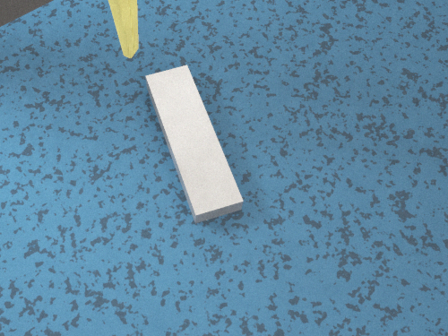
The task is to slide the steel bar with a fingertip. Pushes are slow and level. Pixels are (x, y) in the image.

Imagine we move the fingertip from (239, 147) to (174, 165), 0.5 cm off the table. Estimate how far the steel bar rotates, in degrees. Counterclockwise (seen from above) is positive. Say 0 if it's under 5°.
-33
